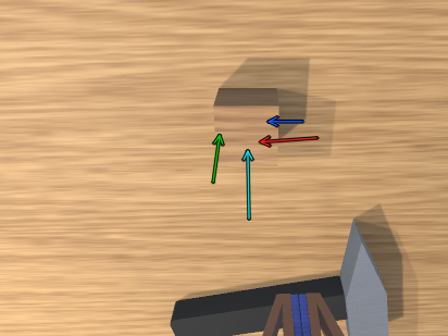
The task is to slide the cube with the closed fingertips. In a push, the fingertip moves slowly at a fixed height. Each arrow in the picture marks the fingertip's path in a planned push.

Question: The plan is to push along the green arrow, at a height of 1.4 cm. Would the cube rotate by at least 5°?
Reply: Yes.
